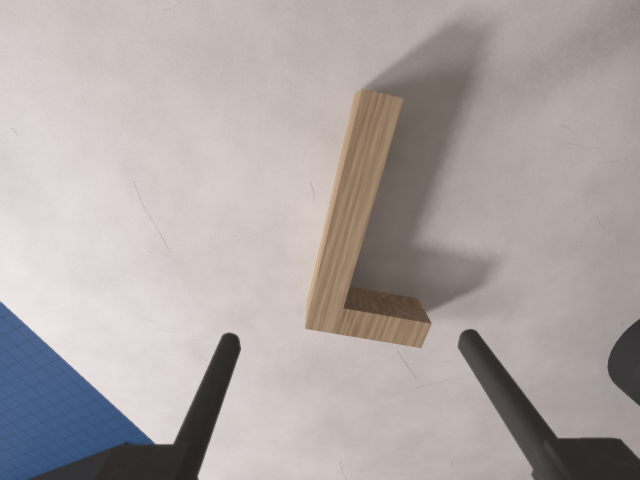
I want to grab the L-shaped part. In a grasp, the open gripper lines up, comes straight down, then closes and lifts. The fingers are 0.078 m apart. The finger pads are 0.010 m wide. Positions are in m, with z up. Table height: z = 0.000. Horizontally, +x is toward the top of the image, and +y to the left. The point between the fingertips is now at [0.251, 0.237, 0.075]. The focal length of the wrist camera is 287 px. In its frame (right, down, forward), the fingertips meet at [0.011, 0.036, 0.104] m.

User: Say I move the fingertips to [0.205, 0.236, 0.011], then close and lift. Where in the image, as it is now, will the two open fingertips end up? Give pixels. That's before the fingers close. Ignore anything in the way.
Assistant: [276, 327] and [400, 325]

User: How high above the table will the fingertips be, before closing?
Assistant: 0.011 m

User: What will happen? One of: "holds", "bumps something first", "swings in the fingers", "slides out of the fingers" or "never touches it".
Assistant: bumps something first
